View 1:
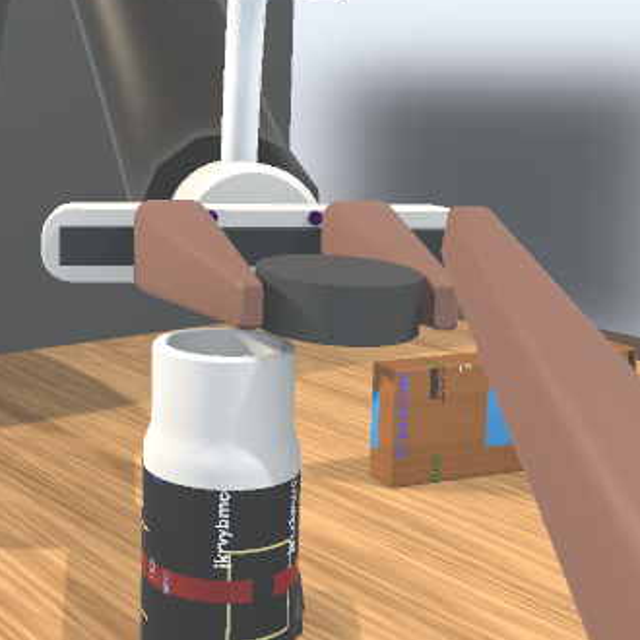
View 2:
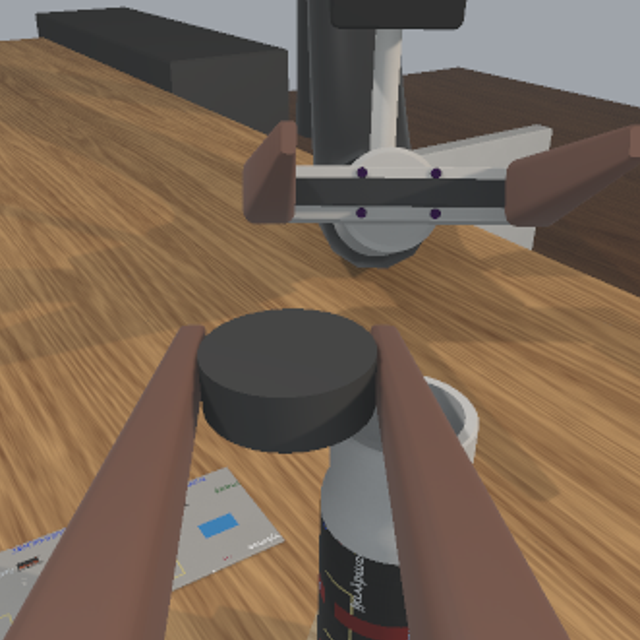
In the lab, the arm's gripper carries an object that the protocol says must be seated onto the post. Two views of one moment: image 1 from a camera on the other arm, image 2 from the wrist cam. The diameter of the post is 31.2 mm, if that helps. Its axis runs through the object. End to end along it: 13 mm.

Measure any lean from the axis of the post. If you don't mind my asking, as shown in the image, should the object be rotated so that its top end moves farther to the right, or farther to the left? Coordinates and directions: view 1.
Its top end should move 2° farther to the left.
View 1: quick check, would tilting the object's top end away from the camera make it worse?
no
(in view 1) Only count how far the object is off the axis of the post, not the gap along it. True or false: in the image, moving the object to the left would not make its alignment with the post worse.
True
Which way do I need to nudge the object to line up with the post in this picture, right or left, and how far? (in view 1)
Left, 24.0 mm
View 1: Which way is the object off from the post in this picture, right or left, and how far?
Right, 24.0 mm
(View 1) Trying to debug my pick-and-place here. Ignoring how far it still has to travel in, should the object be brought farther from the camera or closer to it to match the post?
Closer
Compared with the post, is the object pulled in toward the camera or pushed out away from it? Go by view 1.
Pushed out
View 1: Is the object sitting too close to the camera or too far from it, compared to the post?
Too far
